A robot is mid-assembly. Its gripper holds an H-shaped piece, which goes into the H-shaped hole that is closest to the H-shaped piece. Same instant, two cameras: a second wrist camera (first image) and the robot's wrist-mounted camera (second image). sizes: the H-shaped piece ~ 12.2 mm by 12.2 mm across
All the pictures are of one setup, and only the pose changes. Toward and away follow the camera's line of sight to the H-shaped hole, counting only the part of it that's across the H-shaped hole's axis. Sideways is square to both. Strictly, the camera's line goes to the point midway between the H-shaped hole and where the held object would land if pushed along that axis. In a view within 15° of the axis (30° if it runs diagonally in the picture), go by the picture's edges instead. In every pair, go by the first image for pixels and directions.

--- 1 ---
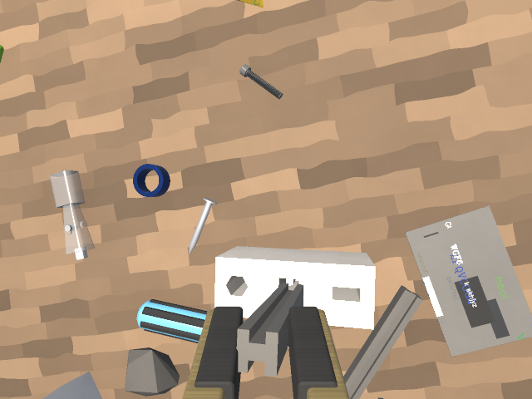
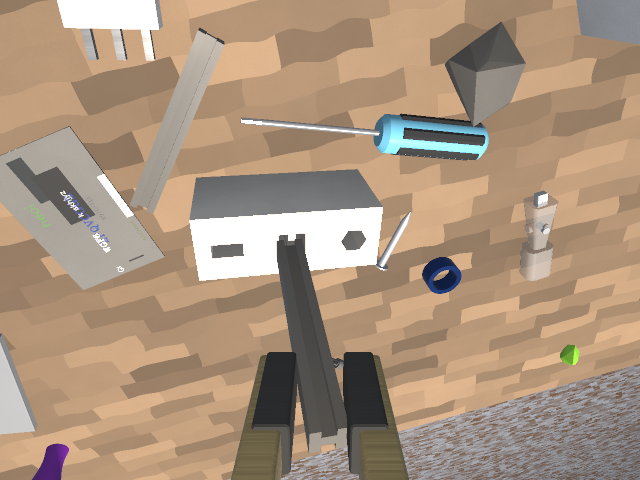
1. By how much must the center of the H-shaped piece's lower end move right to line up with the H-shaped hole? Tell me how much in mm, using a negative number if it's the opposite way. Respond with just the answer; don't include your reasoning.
-2.5
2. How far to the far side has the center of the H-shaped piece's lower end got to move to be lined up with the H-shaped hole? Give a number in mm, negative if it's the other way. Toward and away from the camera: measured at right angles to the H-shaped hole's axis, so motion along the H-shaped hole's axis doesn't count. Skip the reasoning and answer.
-0.4
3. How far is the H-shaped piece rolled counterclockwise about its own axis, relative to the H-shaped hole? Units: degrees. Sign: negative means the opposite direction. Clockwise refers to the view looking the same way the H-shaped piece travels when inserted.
0
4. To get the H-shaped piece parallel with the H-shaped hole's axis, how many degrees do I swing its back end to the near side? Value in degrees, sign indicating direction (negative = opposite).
-5
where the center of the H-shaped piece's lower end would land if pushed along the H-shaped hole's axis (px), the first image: (293, 292)
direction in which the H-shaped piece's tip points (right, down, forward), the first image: [0.19, 0.10, 0.98]

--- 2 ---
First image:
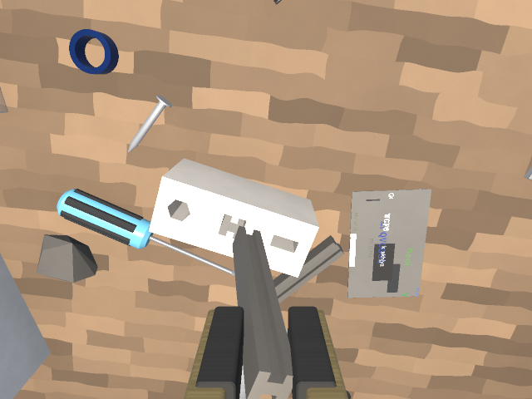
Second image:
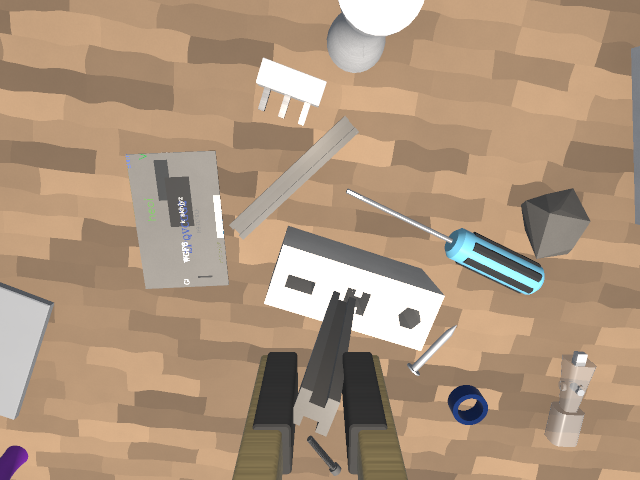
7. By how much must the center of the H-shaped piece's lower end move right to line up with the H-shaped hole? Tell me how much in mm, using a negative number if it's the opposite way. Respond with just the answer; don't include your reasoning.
-8.9
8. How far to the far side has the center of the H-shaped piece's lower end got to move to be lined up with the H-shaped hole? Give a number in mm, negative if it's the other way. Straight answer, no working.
0.0
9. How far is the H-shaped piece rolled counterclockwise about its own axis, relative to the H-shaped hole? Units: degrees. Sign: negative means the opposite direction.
-1
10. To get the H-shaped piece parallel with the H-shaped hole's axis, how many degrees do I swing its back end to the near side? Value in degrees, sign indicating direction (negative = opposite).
1
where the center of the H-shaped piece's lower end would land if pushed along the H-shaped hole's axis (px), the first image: (247, 230)
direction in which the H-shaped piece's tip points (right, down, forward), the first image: [-0.13, -0.37, 0.92]

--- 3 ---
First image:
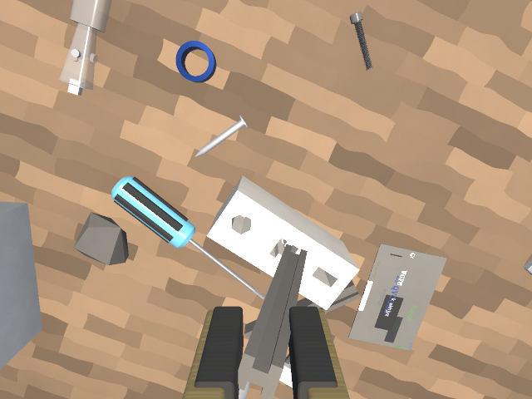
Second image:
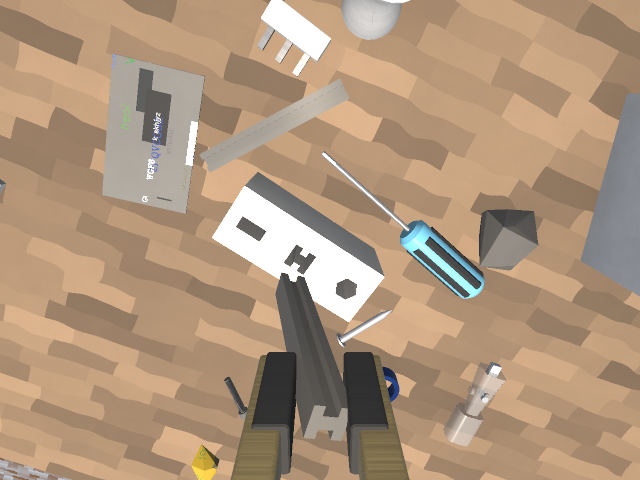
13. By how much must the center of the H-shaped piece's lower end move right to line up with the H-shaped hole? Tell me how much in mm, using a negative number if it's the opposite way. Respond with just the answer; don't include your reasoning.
-5.0
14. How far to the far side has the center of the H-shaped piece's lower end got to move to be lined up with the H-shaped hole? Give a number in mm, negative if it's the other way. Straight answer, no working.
4.9
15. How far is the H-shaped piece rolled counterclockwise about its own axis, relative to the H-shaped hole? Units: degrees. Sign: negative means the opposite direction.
18
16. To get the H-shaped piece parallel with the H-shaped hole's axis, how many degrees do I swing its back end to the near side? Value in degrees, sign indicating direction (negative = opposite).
-4
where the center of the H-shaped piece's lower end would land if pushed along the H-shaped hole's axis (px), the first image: (290, 242)
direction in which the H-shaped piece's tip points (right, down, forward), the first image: [0.19, -0.21, 0.96]

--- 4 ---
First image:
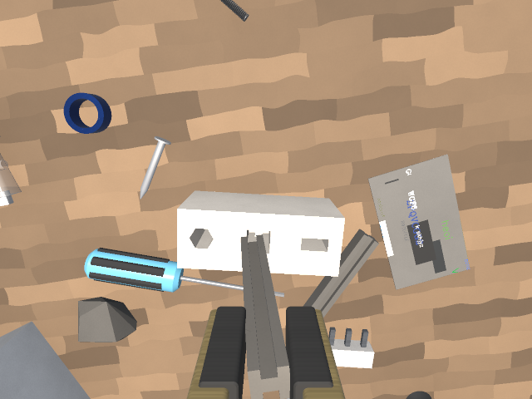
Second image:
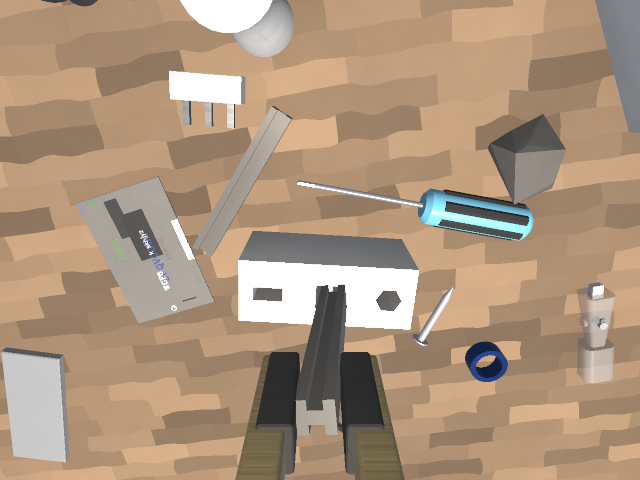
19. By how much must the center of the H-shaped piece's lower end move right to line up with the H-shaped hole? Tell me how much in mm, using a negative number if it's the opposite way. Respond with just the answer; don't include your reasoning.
2.8
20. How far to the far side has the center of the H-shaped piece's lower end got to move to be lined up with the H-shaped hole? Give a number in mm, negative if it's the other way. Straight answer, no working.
-2.0
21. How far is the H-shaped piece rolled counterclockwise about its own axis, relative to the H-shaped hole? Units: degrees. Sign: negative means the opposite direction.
9
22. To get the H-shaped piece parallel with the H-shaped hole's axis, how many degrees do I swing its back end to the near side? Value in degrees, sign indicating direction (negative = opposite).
4
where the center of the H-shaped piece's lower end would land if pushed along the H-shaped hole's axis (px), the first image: (252, 244)
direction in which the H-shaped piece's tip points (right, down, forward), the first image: [-0.09, -0.31, 0.95]

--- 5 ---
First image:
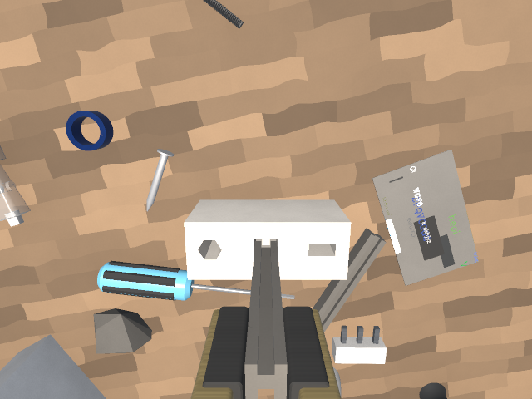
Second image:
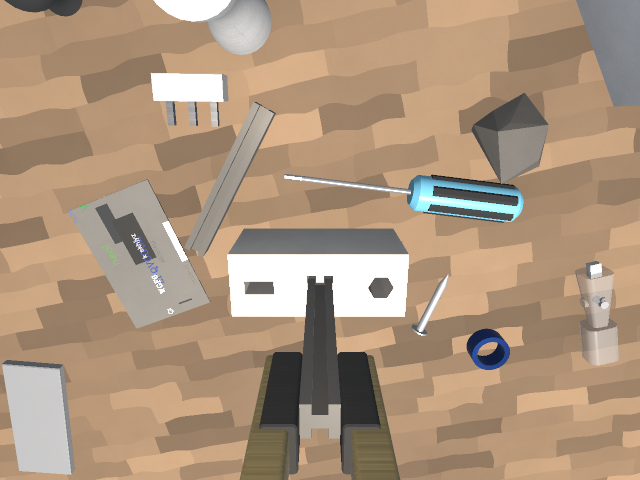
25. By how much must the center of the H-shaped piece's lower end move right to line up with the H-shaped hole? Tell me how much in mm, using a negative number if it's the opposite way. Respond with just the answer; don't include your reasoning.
0.0
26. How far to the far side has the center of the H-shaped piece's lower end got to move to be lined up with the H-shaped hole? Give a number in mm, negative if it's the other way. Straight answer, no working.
0.0
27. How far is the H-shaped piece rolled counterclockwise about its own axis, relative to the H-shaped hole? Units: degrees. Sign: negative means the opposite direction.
0
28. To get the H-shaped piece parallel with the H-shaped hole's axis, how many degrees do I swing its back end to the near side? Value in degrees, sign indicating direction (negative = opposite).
0
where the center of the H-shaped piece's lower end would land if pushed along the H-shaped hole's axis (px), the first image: (265, 250)
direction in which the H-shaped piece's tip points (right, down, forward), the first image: [0.00, -0.26, 0.97]
